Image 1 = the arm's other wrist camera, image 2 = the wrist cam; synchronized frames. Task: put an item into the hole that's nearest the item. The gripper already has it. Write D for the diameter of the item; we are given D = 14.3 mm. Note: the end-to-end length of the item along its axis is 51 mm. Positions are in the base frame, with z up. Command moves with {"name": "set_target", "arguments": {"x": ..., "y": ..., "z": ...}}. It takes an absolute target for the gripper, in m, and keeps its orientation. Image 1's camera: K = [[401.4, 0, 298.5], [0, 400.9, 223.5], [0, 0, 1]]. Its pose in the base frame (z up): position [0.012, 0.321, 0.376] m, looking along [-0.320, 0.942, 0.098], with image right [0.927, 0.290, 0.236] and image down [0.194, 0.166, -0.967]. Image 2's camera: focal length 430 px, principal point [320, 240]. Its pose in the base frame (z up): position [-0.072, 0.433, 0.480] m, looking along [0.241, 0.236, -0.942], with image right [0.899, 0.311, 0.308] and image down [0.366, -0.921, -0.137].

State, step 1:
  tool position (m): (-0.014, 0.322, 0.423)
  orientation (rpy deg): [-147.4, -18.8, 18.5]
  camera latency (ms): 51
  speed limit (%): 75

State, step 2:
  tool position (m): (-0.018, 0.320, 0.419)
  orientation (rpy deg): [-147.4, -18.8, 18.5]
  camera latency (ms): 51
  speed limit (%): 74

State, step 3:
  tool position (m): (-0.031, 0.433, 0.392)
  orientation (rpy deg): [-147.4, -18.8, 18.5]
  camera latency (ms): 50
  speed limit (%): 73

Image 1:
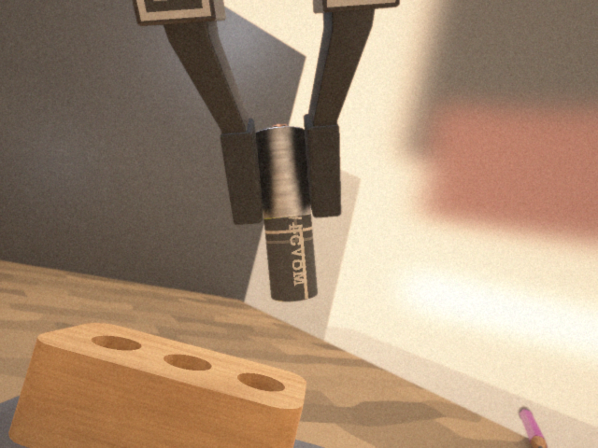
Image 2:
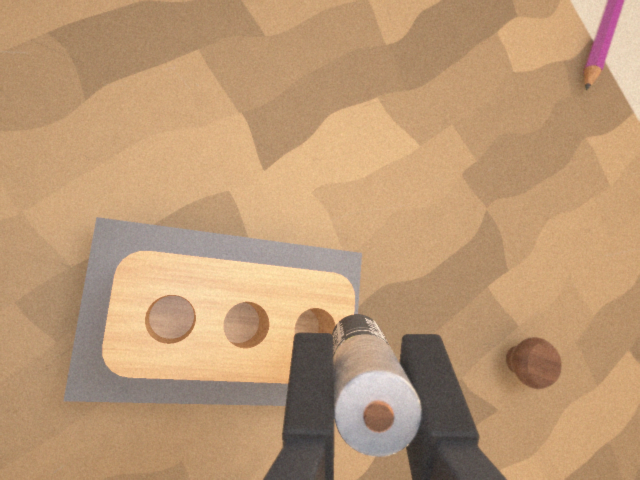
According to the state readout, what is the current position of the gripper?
(-0.031, 0.433, 0.392)
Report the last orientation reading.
[-147.4, -18.8, 18.5]
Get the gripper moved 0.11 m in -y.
{"name": "set_target", "arguments": {"x": -0.031, "y": 0.323, "z": 0.392}}
